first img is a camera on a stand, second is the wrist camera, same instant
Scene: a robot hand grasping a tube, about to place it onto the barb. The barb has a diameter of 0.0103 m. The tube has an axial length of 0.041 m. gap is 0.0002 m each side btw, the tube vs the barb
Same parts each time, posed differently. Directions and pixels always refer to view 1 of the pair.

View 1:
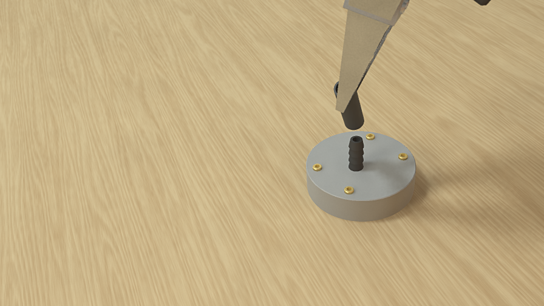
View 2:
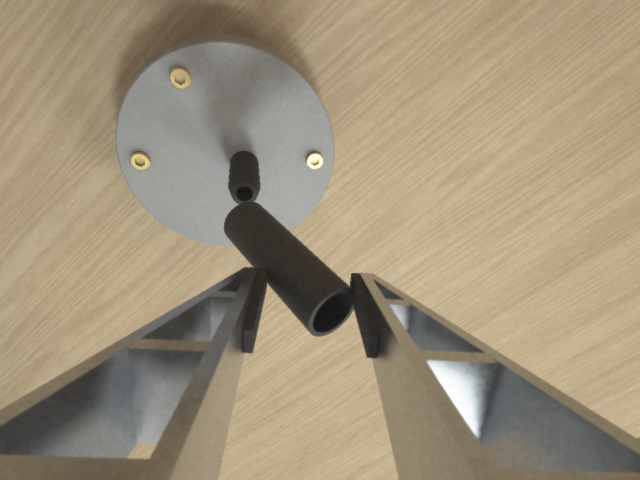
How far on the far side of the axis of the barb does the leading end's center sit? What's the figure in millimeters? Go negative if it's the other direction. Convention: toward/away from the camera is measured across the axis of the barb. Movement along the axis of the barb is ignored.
0.4
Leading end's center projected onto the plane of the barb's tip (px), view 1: (354, 139)
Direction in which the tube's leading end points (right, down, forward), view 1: [0.27, 0.43, 0.86]

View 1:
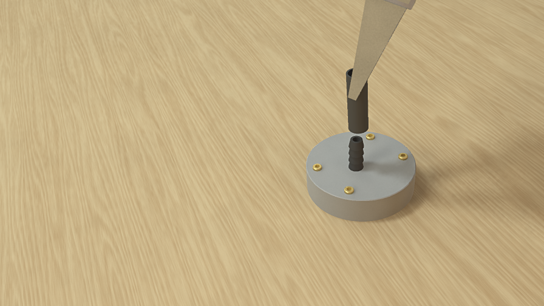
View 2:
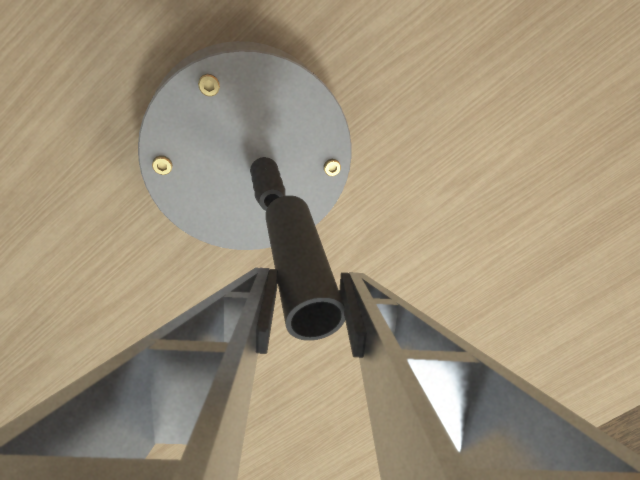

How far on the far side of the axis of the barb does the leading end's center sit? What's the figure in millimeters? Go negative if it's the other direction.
-3.3
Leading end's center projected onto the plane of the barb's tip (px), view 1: (358, 142)
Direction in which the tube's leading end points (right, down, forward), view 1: [0.12, 0.79, 0.60]

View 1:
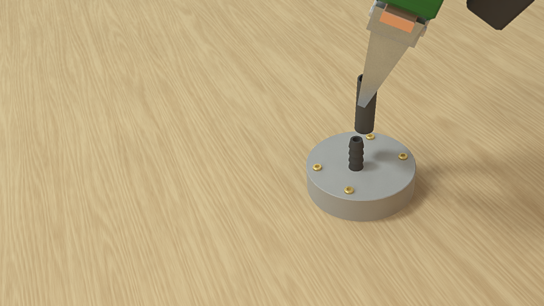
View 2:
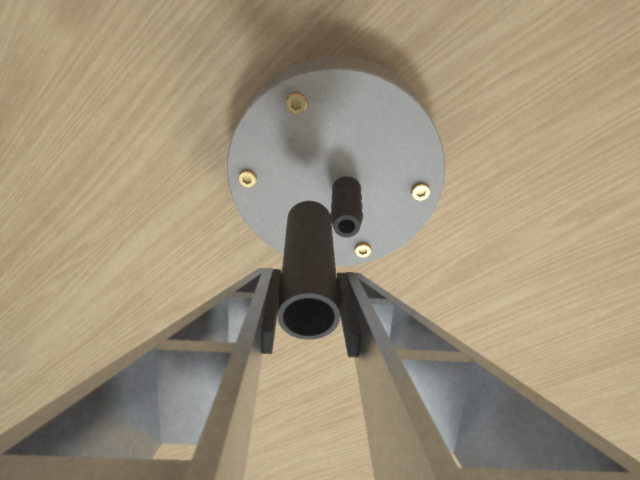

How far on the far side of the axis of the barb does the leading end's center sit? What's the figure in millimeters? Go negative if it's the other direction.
10.4
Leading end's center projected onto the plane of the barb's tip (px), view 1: (363, 130)
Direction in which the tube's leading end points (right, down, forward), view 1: [0.06, 0.72, 0.69]
